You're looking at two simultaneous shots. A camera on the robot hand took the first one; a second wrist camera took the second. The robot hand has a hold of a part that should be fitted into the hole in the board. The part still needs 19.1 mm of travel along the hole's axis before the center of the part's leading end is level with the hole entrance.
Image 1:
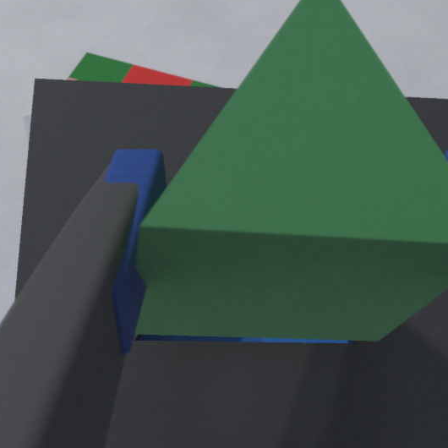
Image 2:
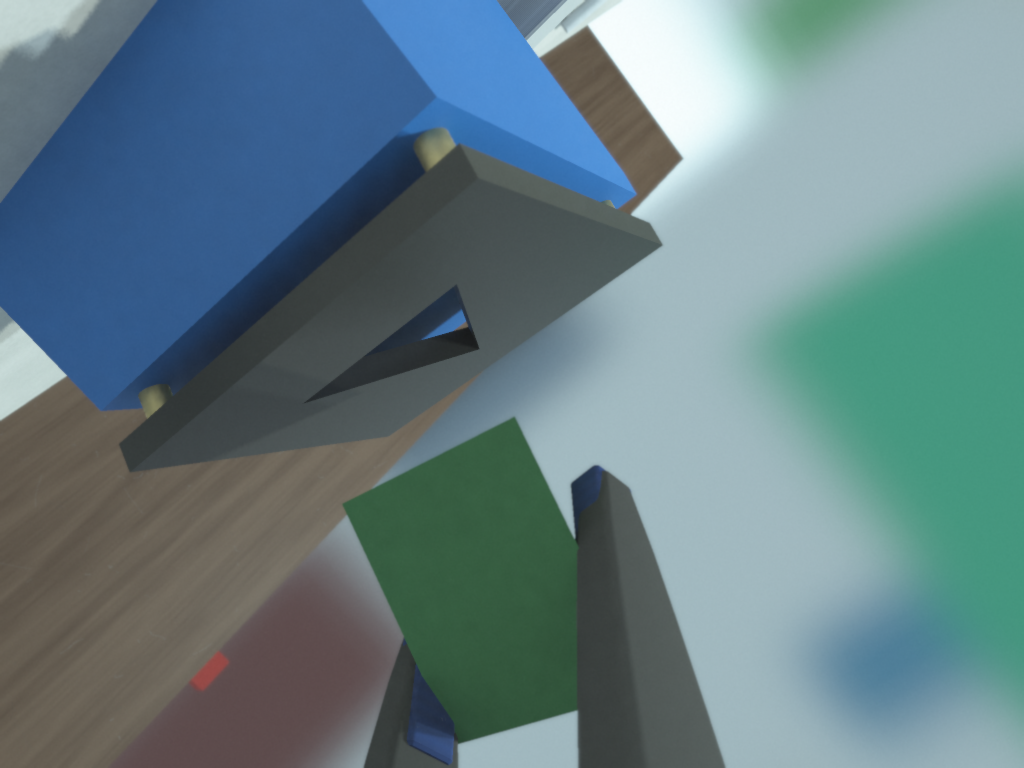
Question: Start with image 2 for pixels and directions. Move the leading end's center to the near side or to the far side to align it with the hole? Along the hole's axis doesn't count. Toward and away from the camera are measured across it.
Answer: Far side

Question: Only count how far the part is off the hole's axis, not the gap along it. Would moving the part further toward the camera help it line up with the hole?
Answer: No

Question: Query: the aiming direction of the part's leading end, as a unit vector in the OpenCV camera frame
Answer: [-0.44, -0.90, 0.07]

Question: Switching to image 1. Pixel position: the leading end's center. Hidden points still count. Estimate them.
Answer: [257, 268]

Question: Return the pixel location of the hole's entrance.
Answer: [248, 278]

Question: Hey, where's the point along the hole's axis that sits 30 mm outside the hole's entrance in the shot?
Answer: [261, 241]

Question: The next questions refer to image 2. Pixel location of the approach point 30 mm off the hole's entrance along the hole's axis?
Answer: [491, 505]

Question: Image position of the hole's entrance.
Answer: [414, 348]

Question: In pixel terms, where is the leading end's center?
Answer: [456, 448]

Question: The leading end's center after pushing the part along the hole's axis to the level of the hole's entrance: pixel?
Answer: [407, 348]

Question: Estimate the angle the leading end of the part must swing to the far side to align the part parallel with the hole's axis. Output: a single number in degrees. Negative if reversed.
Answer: 9

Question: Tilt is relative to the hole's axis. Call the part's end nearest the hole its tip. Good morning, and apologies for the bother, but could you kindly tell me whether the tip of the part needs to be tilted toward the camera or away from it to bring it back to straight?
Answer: Away

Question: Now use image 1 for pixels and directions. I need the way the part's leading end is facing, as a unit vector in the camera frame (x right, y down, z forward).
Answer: [-0.22, 0.37, 0.90]

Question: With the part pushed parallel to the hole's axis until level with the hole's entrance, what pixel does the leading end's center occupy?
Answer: [249, 288]
